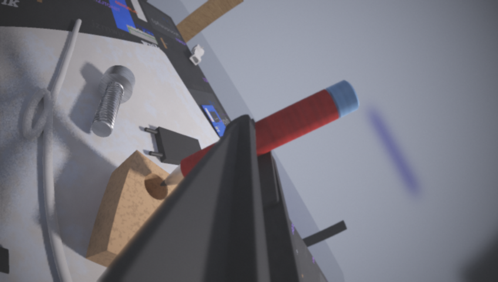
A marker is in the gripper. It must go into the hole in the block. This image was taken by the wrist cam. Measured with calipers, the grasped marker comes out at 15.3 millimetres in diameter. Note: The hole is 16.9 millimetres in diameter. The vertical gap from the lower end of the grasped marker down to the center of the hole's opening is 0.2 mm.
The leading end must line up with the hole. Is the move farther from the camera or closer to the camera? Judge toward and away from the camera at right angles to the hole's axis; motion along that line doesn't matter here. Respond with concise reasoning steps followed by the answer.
Leading end at (160, 185), hole at (156, 185)
Gap along the axis ≈ 0.2 mm
Pushed straight in, it lands at (160, 185)
Its miss has a component of 3.9 px farther from the camera
Scale that way ≈ 1.13 px/mm
Offset = 3.9 / 1.13 = 3.5 mm
Answer: Closer
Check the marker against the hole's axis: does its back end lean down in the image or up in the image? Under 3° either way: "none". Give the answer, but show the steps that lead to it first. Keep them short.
Leading end at (160, 185)
50 mm back along its center line: (231, 151)
If it were straight, that would be at (225, 143)
The difference has a component of 9.6 px down in the image
At about 2.04 px/mm, that's 9.6 / 2.04 = 4.7 mm
Its back end leans asin(4.7 / 50) = 5° that way, so its leading end points up in the image
Answer: Down
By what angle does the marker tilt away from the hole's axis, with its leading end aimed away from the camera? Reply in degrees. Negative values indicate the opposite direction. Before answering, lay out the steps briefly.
Leading end at (160, 185)
50 mm back along its center line: (231, 151)
If it were straight, that would be at (225, 143)
The difference has a component of 1.1 px farther from the camera
At about 0.75 px/mm, that's 1.1 / 0.75 = 1.5 mm
Its back end leans asin(1.5 / 50) = 2° that way, so its leading end points closer to the camera
Answer: -2
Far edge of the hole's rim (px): (164, 180)
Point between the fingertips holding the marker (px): (251, 139)
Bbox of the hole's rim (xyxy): [144, 172, 167, 199]
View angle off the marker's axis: 49°
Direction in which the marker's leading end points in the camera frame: [-0.88, 0.42, 0.23]
